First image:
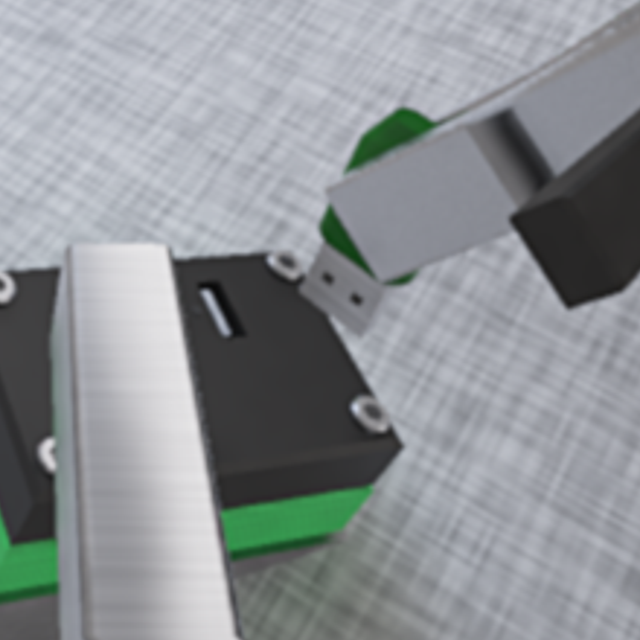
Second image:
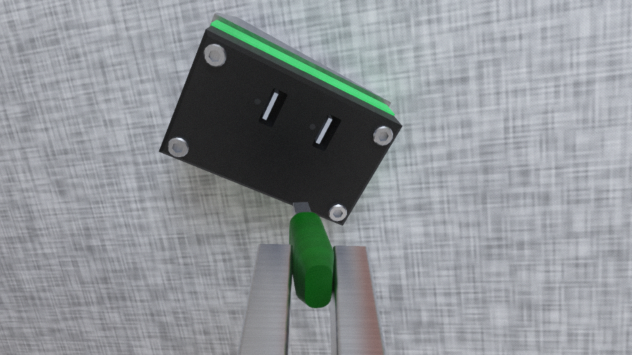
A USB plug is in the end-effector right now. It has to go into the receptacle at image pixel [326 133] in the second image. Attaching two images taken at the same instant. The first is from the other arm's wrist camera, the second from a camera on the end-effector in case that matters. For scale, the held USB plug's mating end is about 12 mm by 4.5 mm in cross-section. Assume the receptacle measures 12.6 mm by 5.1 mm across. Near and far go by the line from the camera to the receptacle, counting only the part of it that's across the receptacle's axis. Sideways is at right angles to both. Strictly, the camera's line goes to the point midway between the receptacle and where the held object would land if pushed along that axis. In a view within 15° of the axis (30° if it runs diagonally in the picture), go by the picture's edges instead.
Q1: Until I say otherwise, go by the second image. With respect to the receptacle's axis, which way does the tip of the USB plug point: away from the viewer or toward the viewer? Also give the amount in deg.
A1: 6 degrees away
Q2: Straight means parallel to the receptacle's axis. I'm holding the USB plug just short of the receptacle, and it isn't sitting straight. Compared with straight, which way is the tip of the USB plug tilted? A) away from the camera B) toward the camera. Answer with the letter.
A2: A
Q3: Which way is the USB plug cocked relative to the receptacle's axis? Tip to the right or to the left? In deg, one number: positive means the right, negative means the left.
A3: -5
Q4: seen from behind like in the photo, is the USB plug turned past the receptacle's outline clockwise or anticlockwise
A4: anticlockwise
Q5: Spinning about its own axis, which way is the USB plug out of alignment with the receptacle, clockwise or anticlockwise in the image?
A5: It's out anticlockwise.
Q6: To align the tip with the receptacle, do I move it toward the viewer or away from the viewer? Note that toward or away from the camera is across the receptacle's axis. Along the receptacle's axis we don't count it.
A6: toward
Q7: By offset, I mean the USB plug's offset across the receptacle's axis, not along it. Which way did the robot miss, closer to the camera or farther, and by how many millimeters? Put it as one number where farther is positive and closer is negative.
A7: +16.2 mm
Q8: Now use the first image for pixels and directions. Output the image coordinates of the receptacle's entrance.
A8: [221, 309]
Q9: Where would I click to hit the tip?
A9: [335, 310]
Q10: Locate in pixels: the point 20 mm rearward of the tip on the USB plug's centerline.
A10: [385, 213]
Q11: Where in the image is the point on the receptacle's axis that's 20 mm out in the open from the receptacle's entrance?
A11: [265, 236]
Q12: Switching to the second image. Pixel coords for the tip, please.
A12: [300, 220]
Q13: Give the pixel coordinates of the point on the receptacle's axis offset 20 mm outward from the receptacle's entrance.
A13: [333, 154]
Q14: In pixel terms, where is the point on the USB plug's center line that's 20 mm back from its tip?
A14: [308, 252]
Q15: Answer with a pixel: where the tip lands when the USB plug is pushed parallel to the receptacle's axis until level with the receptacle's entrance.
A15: [296, 182]
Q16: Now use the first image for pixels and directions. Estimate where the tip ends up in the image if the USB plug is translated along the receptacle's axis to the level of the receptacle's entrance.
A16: [267, 408]
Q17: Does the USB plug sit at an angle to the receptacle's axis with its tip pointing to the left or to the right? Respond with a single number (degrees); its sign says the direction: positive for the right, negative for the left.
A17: 6
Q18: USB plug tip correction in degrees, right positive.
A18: -6
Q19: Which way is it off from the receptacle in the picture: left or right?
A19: Right
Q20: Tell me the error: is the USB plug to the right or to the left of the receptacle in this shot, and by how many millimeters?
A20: To the right, 15.5 millimeters
